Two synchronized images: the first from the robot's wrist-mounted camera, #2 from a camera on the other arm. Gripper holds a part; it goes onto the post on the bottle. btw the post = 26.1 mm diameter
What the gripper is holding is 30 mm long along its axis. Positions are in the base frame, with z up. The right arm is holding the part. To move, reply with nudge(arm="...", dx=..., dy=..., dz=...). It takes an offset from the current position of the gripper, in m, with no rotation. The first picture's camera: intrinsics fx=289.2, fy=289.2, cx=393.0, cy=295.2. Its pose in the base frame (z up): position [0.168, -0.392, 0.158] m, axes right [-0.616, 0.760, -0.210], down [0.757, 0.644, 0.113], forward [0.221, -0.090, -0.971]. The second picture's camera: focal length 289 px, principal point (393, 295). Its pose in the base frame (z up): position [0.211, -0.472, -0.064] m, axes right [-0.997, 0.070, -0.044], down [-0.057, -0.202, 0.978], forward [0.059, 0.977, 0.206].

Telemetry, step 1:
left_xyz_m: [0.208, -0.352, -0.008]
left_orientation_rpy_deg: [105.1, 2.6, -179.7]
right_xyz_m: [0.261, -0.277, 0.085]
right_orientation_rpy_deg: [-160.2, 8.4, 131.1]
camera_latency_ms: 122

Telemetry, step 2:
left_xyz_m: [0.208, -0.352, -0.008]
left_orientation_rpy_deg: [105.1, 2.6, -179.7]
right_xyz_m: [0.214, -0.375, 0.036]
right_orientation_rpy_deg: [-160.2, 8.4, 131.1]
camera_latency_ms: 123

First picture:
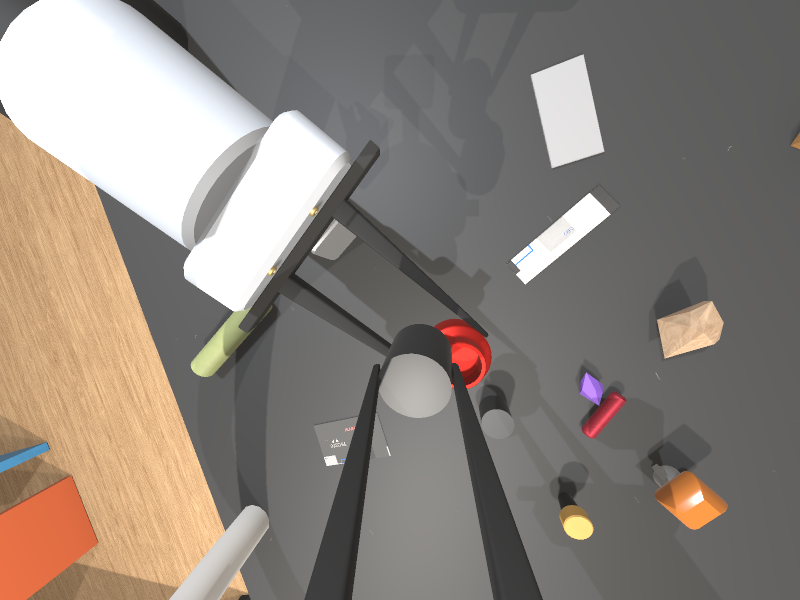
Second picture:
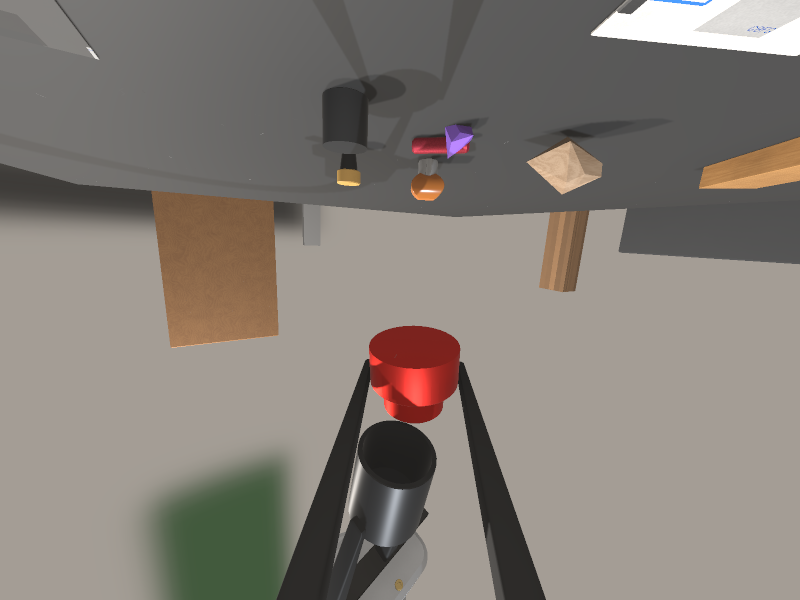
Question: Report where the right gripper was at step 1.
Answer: [0.261, -0.277, 0.085]

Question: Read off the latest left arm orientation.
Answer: [105.1, 2.6, -179.7]
